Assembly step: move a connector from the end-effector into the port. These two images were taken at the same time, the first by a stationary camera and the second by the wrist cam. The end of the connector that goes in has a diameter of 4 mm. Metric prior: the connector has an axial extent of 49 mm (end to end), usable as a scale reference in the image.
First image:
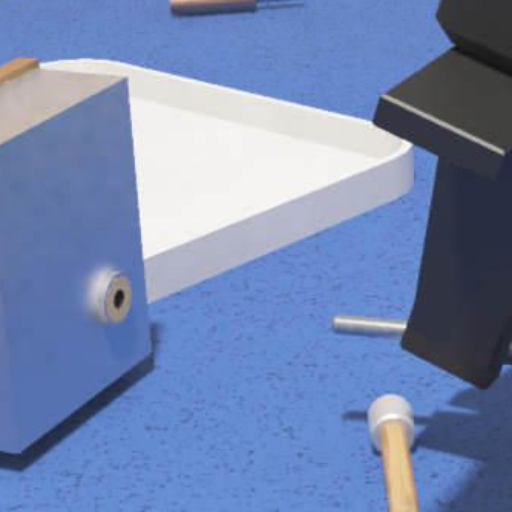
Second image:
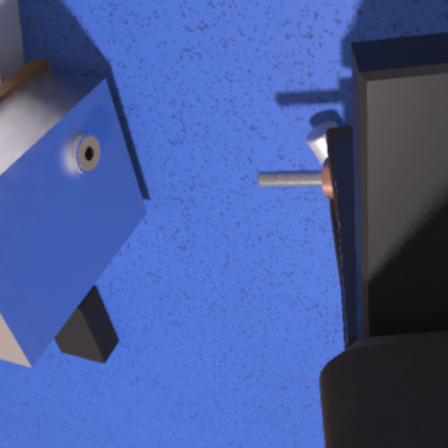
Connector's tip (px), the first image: (334,323)
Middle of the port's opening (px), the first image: (118,299)
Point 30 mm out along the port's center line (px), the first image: (242,316)
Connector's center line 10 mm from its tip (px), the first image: (381,328)
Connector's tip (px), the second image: (259,179)
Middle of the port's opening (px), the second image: (89,153)
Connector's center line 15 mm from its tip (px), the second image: (316,178)
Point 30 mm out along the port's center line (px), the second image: (185,166)
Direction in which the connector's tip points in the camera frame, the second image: [-0.91, 0.01, 0.41]
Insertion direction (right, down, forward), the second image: [-0.93, -0.13, 0.33]
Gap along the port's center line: 51.3 mm
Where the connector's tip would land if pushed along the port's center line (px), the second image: (87,155)
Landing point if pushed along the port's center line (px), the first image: (118,294)

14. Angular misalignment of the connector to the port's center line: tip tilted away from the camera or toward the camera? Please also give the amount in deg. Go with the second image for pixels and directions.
Away, 5°

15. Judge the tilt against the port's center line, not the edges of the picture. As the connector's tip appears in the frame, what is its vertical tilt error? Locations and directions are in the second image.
Tip tilted down

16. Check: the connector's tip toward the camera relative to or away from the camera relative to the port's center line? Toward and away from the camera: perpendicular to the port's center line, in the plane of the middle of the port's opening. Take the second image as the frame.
Toward
